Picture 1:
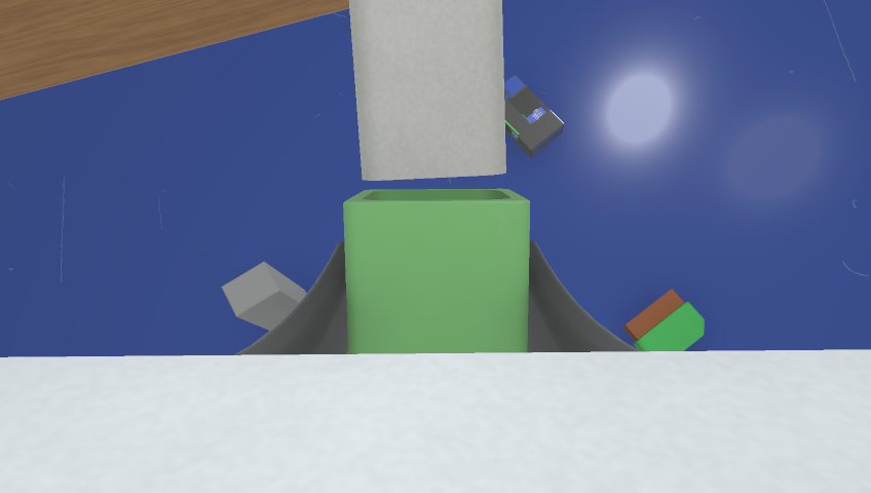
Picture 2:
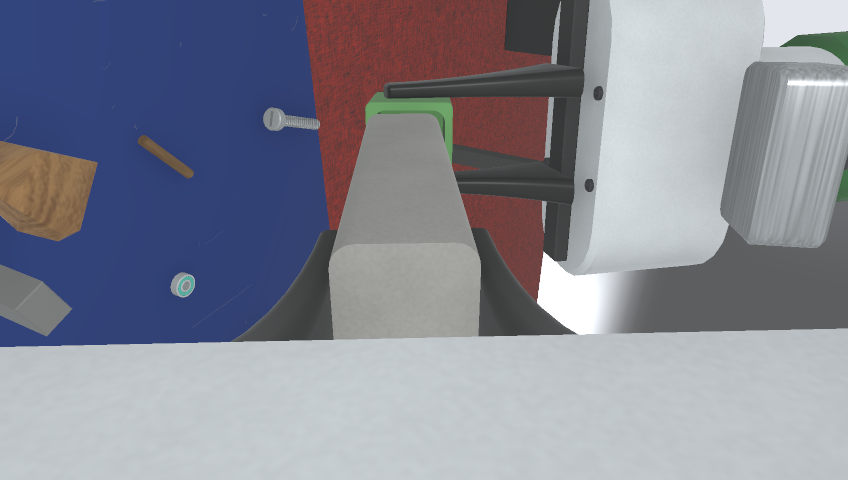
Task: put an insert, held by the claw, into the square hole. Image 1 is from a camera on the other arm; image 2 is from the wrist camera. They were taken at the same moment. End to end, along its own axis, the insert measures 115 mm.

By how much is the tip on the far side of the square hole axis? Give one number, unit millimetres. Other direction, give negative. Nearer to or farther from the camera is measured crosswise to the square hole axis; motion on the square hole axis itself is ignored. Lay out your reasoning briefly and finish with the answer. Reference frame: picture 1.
Tip at (434, 172), square hole at (436, 194)
Gap along the axis ≈ 4.0 mm
Pushed straight in, it lands at (434, 193)
Its miss has a component of 0.8 px away from the camera
Scale that way ≈ 0.39 px/mm
Offset = 0.8 / 0.39 = 2.1 mm
So: 2.1
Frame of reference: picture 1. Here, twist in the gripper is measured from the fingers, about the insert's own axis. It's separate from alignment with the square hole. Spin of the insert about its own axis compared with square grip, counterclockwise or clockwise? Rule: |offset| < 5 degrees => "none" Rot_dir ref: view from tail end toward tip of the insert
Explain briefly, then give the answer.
Across its tip, its midline runs from (367, 175) to (501, 168)
Square in the fingers, that would run from (367, 175) to (501, 168)
So it's rolled about 0°
So: none
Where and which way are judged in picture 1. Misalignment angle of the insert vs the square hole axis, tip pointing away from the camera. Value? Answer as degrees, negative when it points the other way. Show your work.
Tip at (434, 172)
20 mm back along its center line: (428, 58)
If it were straight, that would be at (433, 59)
The difference has a component of 0.7 px toward the camera
At about 0.82 px/mm, that's 0.7 / 0.82 = 0.9 mm
Its tail end leans asin(0.9 / 20) = 3° that way, so its tip points away from the camera
So: 3
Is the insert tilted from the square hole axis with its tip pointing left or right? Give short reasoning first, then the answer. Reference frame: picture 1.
Tip at (434, 172)
20 mm back along its center line: (428, 58)
If it were straight, that would be at (433, 59)
The difference has a component of 4.6 px left
At about 5.62 px/mm, that's 4.6 / 5.62 = 0.8 mm
Its tail end leans asin(0.8 / 20) = 2° that way, so its tip points right
So: right
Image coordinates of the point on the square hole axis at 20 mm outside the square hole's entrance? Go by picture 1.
(435, 80)
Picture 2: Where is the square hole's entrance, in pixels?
(409, 146)
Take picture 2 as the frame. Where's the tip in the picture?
(403, 149)
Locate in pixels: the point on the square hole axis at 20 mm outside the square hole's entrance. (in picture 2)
(407, 158)
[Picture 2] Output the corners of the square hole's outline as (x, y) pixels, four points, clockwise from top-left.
(372, 110), (445, 110), (444, 181), (374, 181)
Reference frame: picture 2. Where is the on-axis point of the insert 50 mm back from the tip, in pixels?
(404, 193)
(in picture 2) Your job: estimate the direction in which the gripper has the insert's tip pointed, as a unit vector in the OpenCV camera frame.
[-0.04, -0.39, 0.92]
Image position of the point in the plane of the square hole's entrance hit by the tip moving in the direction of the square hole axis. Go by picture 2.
(403, 147)
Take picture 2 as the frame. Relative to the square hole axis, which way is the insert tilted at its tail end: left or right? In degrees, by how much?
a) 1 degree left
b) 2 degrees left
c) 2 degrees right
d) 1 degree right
c
